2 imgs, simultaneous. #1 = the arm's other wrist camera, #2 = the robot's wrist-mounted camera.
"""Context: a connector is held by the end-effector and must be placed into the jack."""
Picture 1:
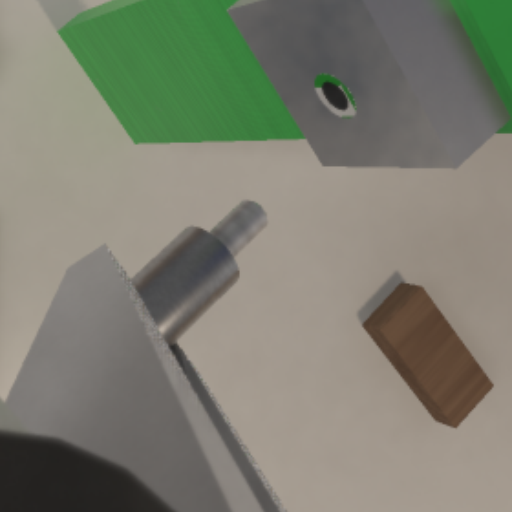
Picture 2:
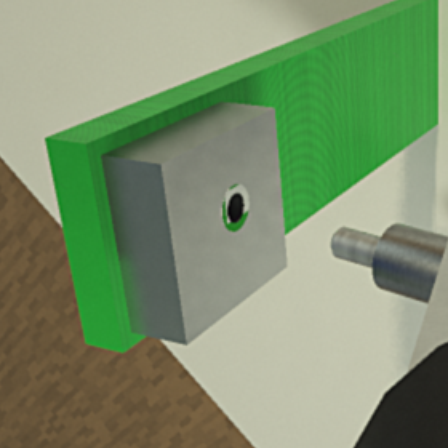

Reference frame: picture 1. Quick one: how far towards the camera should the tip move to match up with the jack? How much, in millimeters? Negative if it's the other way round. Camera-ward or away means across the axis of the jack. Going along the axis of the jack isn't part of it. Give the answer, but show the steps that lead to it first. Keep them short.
Picture 1: tip at (256, 210), jack at (335, 96)
Picture 2: tip at (337, 241), jack at (235, 208)
Let g be the gap along the axis, d the offset away from picture 1's camera, and s the offset downward in picture 1
s ≈ 5.5 mm
In picture 1 it looks 19.6 mm out along the axis: 0.88 g + 0.48 d - 0.01 s = 19.6
In picture 2 it looks 2.8 mm across the axis (down is positive): -0.73 d - 0.68 s = 2.8
Solving: g = 27.2 mm, d = -9.0 mm
So: -9.0

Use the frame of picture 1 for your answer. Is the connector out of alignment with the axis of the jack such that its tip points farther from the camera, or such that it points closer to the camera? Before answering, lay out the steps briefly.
Tip at (256, 210)
20 mm back along its center line: (170, 293)
If it were straight, that would be at (163, 294)
The difference has a component of 5.0 px closer to the camera
At about 1.66 px/mm, that's 5.0 / 1.66 = 3.0 mm
Its back end leans asin(3.0 / 20) = 9° that way, so its tip points farther from the camera
So: farther
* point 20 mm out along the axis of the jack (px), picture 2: (328, 223)
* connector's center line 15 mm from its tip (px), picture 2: (412, 262)
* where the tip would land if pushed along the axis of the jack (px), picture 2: (202, 218)
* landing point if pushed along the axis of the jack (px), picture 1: (379, 102)

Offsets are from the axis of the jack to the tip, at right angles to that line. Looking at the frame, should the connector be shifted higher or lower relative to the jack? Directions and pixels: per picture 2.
Higher
